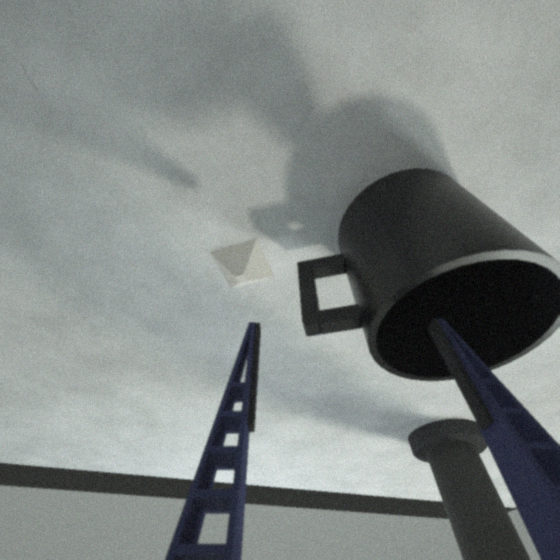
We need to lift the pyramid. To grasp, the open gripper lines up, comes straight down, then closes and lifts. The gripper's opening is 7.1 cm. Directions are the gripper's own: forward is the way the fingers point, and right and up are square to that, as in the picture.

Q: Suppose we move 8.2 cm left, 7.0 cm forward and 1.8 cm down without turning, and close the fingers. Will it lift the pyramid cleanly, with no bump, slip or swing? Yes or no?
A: No

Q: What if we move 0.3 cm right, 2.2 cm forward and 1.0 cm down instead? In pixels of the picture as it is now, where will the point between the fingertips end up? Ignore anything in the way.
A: (340, 305)

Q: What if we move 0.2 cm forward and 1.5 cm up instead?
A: (348, 294)
